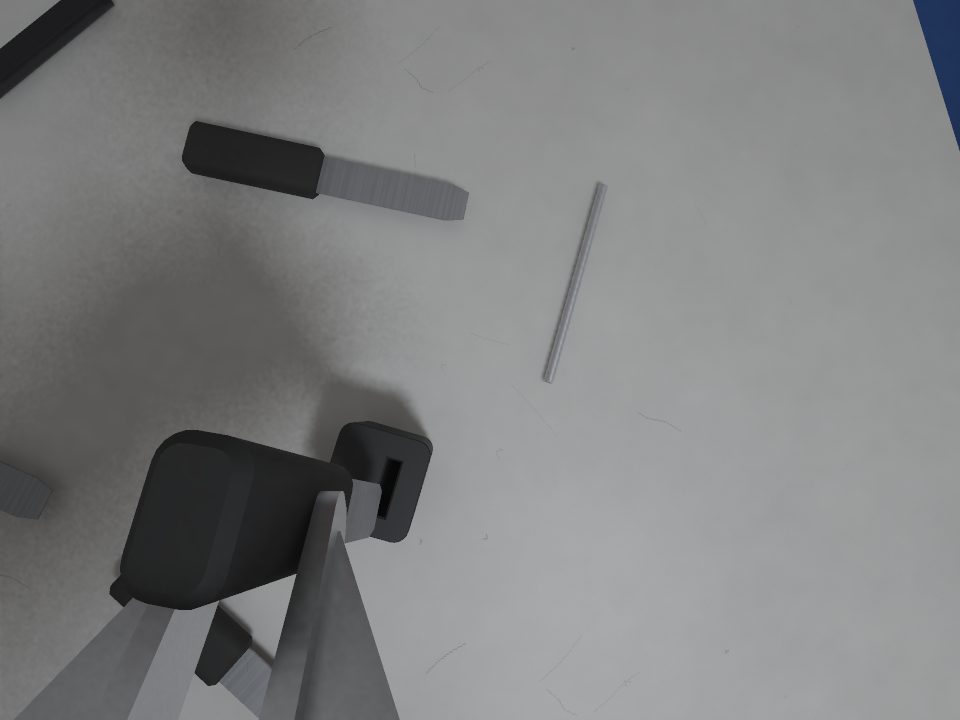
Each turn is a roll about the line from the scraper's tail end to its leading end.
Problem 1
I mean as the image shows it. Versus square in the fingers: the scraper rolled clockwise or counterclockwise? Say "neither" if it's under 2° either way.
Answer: Clockwise

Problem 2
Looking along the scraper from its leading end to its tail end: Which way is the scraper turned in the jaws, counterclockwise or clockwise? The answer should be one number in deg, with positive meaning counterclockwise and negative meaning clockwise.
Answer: 9

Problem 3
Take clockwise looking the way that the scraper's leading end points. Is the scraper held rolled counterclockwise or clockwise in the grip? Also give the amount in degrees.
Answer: Clockwise, 9°
